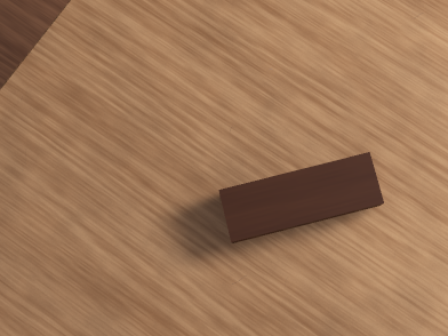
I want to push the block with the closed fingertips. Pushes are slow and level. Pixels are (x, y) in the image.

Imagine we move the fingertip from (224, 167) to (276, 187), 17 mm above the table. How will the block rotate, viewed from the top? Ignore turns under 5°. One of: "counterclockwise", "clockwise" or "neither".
counterclockwise
